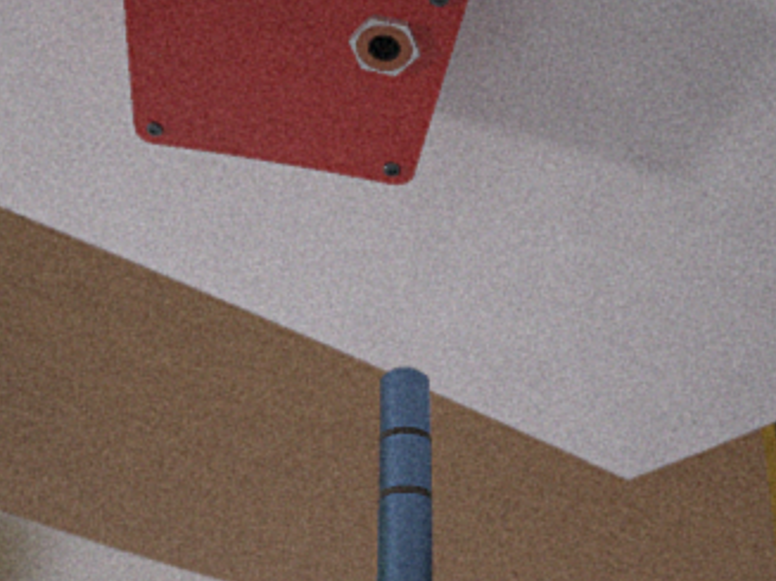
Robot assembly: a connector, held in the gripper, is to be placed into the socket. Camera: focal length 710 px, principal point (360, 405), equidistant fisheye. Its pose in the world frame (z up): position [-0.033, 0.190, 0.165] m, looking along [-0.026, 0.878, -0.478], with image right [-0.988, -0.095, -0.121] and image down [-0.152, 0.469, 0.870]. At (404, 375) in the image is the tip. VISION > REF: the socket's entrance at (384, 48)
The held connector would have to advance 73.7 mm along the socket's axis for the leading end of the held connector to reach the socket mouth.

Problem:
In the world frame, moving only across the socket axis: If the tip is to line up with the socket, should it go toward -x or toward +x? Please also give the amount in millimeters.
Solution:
+x, 10.1 mm
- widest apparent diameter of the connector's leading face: 34 px
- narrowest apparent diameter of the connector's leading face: 18 px
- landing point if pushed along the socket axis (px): (435, 55)
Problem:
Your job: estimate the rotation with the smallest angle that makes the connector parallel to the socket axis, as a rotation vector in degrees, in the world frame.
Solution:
[-1, 5, 0]
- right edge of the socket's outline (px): (401, 50)
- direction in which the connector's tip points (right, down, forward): [0.03, -0.87, 0.49]
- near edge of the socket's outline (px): (385, 34)
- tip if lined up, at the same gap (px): (326, 364)
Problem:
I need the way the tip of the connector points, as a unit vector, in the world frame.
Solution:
[0.09, 0.02, -1.00]
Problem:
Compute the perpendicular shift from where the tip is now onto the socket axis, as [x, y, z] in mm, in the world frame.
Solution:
[10.1, 0.3, 0.0]
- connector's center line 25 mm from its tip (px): (405, 565)
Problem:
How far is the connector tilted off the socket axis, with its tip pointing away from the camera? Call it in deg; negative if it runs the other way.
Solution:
1
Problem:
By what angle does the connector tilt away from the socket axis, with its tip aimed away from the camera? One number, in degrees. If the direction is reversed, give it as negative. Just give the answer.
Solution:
1
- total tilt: 6°
